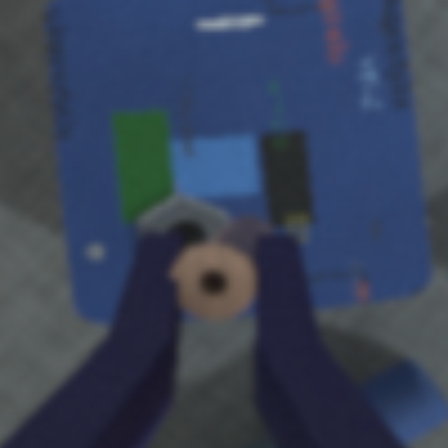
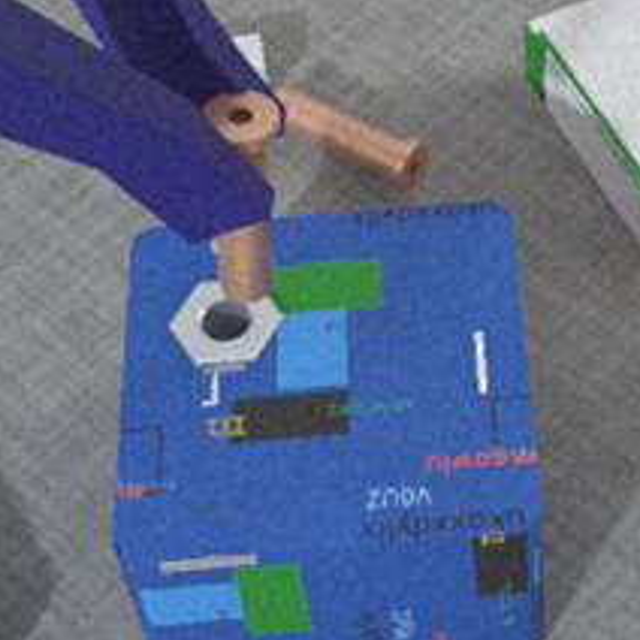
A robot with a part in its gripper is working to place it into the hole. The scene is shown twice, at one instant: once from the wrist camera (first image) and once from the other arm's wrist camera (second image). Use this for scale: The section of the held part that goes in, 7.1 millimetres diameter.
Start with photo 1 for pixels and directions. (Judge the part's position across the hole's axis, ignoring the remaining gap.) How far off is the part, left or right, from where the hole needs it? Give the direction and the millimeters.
10.0 mm right

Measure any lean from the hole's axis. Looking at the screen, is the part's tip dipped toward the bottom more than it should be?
Yes

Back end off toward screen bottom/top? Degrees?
Toward screen top, 5.1°

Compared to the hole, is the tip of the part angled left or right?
Right.

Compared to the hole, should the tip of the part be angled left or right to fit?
Left.

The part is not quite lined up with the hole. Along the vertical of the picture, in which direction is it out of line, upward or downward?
Upward

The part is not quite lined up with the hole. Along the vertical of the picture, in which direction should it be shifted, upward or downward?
Downward
